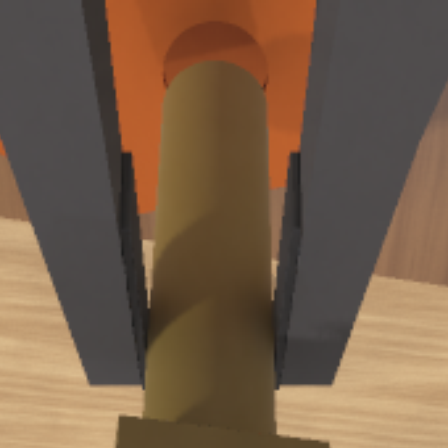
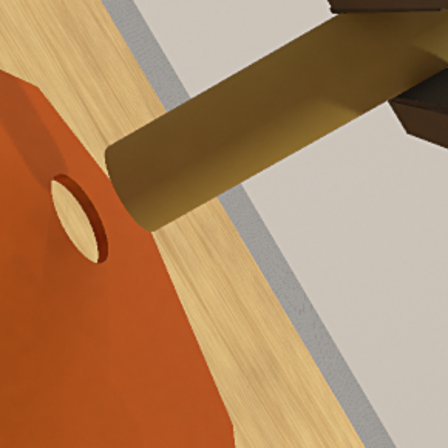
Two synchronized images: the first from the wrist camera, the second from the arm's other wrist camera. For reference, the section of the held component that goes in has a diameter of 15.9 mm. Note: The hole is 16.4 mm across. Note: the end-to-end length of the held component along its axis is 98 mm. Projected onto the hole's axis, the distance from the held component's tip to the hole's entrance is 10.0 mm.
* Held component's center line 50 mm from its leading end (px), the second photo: (398, 36)
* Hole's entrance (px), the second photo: (80, 217)
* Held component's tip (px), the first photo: (214, 112)
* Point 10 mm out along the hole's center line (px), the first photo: (214, 112)
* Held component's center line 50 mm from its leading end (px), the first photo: (210, 343)
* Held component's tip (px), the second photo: (131, 188)
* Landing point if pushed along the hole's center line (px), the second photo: (80, 217)
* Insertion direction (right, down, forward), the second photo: [-0.86, 0.50, 0.09]
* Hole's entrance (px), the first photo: (215, 74)
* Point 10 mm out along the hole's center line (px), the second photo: (132, 188)
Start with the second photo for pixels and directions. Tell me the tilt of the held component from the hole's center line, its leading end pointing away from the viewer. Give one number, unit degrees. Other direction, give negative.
0
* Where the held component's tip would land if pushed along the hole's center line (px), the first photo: (215, 74)
